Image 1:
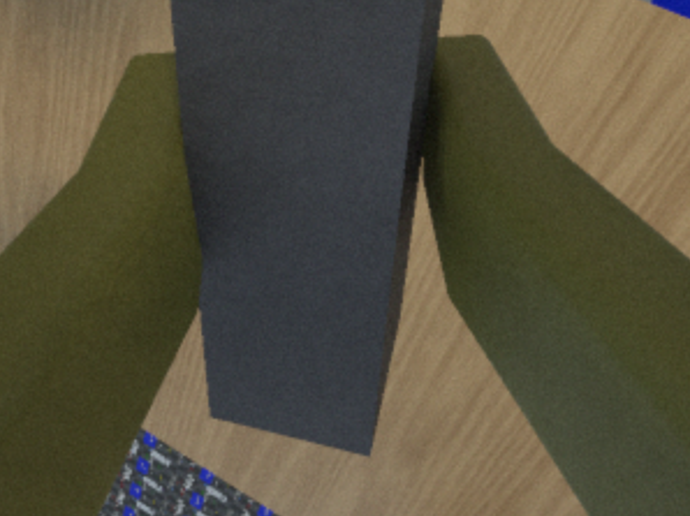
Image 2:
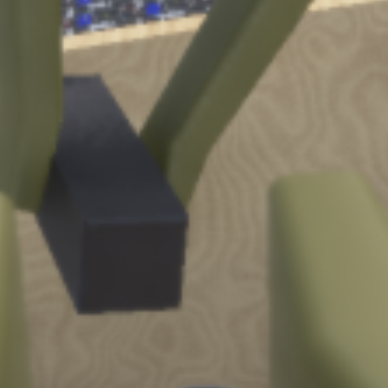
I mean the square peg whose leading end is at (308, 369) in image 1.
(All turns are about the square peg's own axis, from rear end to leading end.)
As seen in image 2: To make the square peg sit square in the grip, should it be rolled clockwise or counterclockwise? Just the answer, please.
clockwise
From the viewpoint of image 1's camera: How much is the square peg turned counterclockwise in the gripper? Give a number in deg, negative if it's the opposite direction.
-16
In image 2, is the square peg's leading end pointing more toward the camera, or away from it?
toward
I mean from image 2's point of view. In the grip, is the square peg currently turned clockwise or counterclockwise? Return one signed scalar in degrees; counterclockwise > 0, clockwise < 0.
16
